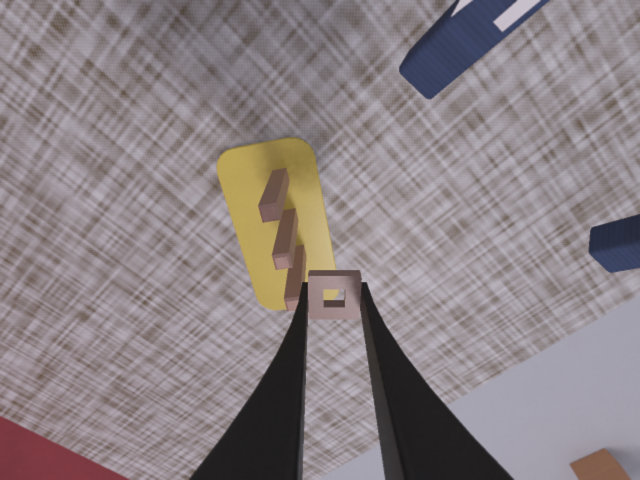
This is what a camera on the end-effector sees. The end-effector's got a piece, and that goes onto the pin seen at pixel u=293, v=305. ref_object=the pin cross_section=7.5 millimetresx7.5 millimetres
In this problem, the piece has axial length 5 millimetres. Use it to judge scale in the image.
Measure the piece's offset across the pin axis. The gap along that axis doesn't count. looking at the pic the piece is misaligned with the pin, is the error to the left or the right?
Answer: to the right
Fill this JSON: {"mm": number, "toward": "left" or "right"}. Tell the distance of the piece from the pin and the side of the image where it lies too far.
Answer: {"mm": 17, "toward": "right"}
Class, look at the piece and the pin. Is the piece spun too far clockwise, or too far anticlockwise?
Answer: clockwise
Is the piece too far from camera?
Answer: No
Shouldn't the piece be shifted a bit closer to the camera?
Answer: No
